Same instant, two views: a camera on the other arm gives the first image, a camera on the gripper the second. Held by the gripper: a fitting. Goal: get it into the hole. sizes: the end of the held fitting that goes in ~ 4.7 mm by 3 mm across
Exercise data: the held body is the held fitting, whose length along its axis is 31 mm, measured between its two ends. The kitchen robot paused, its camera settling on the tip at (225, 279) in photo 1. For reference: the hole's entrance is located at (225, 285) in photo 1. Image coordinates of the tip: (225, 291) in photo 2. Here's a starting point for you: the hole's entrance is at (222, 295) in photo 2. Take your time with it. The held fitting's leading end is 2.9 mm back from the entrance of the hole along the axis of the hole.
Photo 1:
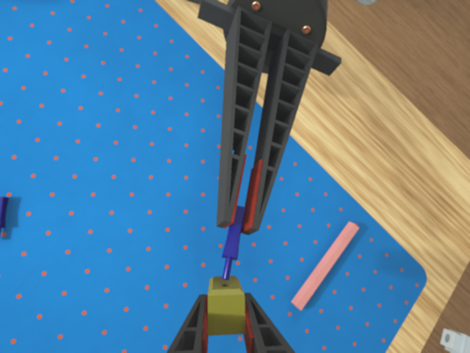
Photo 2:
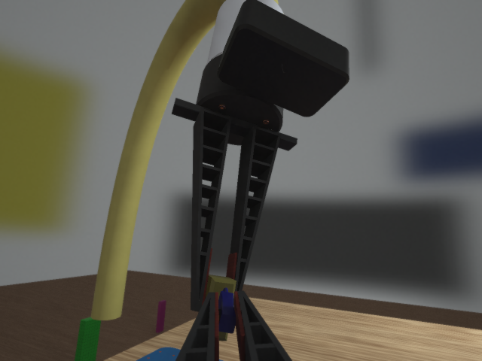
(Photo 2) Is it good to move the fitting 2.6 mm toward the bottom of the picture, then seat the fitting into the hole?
No. Tilt the fitting's tail end 15° to the right and 13° toward the top of the picture, pivoting on its tip. Then make that move, and guide it straight in.
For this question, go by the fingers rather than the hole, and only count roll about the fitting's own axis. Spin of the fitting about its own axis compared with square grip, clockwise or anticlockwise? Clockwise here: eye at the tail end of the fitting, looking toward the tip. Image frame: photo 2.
clockwise
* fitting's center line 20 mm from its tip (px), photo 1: (234, 232)
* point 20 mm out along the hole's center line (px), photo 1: (224, 236)
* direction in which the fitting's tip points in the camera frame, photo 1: [-0.18, 0.88, -0.43]
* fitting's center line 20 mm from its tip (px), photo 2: (226, 310)
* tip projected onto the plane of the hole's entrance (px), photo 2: (223, 290)
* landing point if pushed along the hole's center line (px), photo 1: (225, 286)
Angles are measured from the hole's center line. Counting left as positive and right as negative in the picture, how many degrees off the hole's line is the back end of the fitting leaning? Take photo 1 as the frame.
-12°
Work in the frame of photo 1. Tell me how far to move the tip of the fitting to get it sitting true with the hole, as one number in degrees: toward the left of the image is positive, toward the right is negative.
-12°
